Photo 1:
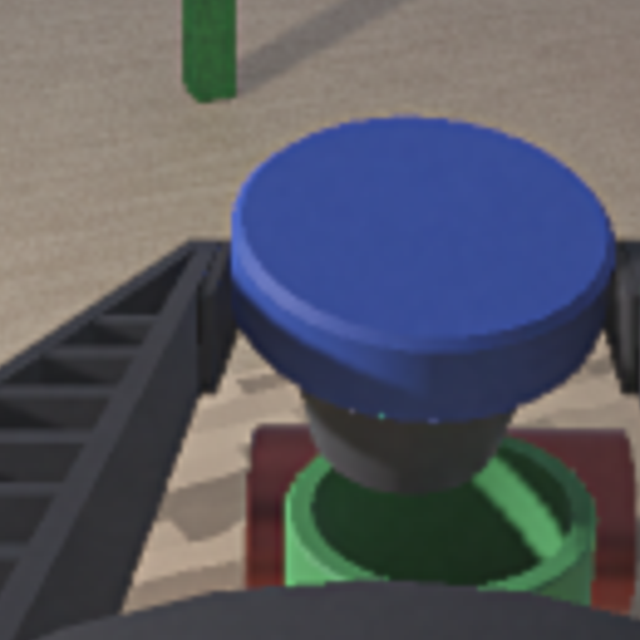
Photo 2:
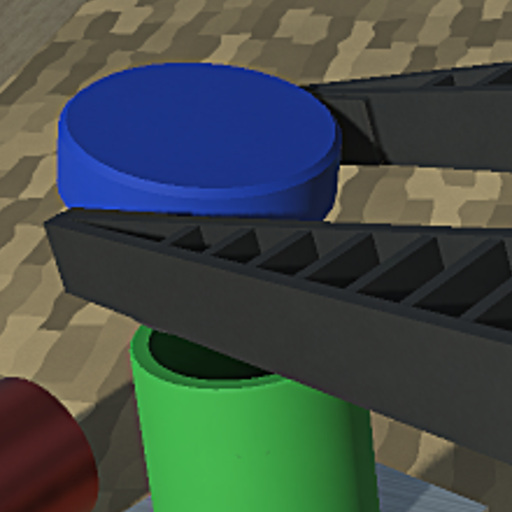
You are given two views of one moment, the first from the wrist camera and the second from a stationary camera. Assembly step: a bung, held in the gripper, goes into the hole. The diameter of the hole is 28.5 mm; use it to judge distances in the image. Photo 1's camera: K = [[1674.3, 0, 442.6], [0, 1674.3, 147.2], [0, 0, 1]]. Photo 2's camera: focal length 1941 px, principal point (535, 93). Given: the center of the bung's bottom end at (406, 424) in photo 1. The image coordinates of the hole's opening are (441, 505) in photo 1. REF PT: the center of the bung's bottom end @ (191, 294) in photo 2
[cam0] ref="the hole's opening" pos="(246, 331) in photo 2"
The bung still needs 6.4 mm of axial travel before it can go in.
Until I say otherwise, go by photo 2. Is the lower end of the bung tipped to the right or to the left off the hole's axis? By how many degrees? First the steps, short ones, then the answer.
Lower end at (191, 294)
20 mm back along its center line: (199, 175)
If it were straight, that would be at (174, 169)
The difference has a component of 23.8 px to the right
At about 7.17 px/mm, that's 23.8 / 7.17 = 3.3 mm
Its top leans asin(3.3 / 20) = 9° that way, so its lower end points to the left
Final answer: 9 degrees left
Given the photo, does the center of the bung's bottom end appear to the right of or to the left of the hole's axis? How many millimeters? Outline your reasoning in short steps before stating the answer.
Lower end at (191, 294), hole at (246, 331)
Gap along the axis ≈ 6.4 mm
Pushed straight in, it lands at (196, 333)
Its miss has a component of 49.6 px to the left
Scale that way ≈ 6.9 px/mm
Offset = 49.6 / 6.9 = 7.2 mm
Final answer: 7.2 mm left
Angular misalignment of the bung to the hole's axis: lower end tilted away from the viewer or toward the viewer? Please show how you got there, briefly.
If it were straight, the bung would be seen about 63° from end-on
It's seen about 57° from end-on
Its top leans 63 - 57 = 6° toward the viewer, so its lower end points away from the viewer
Final answer: away
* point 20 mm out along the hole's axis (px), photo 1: (449, 345)
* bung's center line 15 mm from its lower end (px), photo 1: (415, 320)
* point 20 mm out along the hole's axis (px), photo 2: (230, 208)
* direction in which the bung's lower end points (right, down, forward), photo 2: [-0.13, 0.89, 0.44]
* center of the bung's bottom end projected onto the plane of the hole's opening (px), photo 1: (404, 473)
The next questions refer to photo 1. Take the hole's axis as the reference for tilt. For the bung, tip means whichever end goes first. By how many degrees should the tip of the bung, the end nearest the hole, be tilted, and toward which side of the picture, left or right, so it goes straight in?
3° to the right
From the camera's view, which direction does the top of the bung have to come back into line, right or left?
Left
